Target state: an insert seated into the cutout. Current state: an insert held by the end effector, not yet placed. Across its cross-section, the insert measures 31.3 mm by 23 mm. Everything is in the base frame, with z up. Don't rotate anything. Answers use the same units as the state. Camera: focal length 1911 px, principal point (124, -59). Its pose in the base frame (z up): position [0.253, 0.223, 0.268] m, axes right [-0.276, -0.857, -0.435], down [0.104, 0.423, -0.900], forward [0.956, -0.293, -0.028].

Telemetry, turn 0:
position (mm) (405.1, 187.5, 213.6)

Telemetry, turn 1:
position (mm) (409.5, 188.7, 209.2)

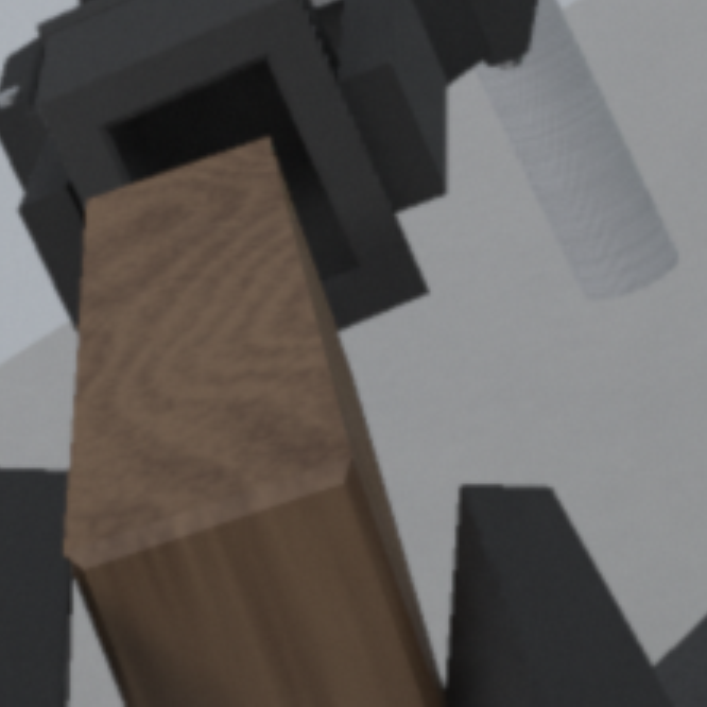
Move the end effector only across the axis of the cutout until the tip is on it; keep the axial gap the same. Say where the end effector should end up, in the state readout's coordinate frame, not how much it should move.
(408.2, 185.4, 209.3)
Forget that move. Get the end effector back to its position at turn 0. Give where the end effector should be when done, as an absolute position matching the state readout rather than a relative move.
(405.1, 187.5, 213.6)
